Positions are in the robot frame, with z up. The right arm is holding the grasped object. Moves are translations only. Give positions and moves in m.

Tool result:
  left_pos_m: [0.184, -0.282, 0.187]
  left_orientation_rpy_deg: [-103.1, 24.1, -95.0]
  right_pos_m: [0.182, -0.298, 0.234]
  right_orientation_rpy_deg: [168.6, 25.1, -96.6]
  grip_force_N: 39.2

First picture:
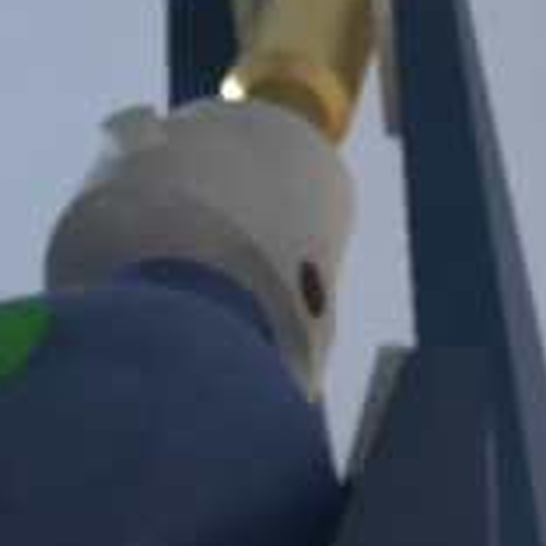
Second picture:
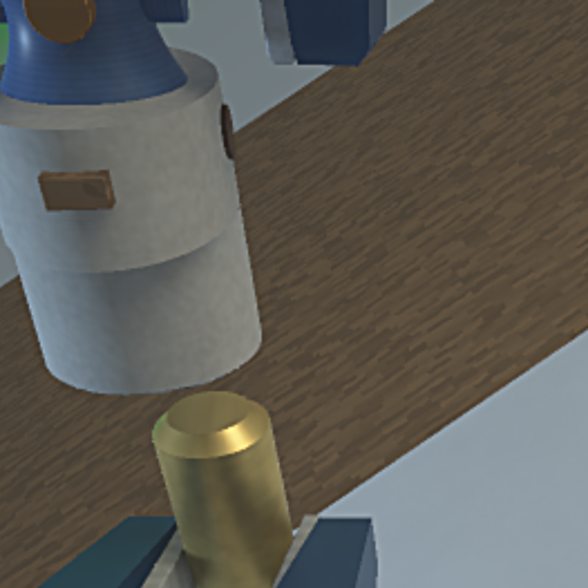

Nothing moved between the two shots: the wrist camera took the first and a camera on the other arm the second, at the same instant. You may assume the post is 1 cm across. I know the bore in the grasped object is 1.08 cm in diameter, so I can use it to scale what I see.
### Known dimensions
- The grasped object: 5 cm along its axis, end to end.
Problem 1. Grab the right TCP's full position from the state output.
[0.182, -0.298, 0.234]
